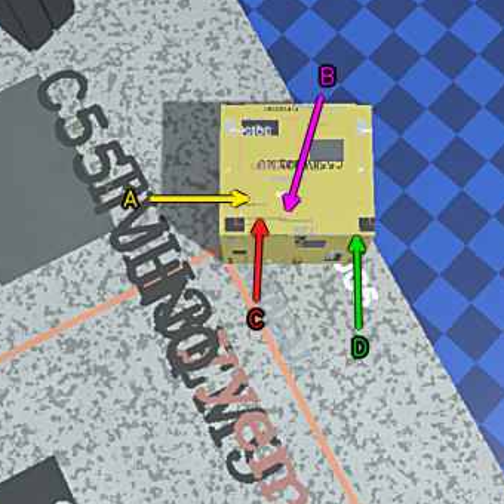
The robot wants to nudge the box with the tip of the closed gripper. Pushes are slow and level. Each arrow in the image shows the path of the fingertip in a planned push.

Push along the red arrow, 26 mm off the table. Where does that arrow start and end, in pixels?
From [256, 299] to [260, 221]

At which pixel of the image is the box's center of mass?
[294, 188]

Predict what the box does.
It slides, and turns clockwise by about 25° (seen from above).
